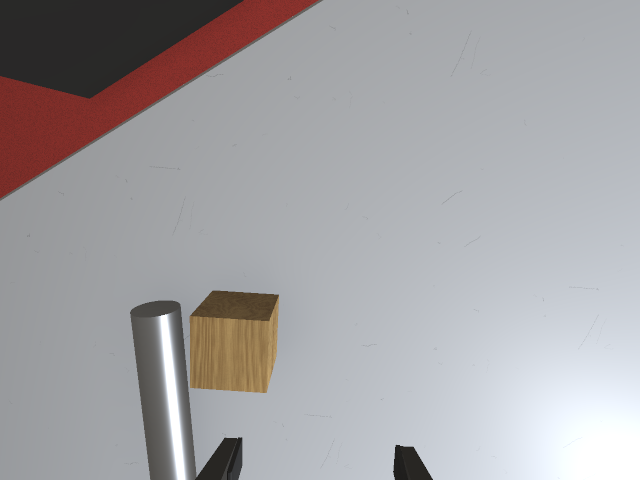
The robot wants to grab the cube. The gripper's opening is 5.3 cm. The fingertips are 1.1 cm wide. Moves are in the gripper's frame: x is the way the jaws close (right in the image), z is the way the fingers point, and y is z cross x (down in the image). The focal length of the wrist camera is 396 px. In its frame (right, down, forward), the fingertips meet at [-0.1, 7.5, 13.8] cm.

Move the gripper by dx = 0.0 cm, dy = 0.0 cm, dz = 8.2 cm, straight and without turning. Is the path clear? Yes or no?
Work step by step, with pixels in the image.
Path of the gripper's tip: [318, 454] to [322, 345]
Height above the table: 13.4 cm to 5.2 cm
Nothing is in the way.
Answer: Yes
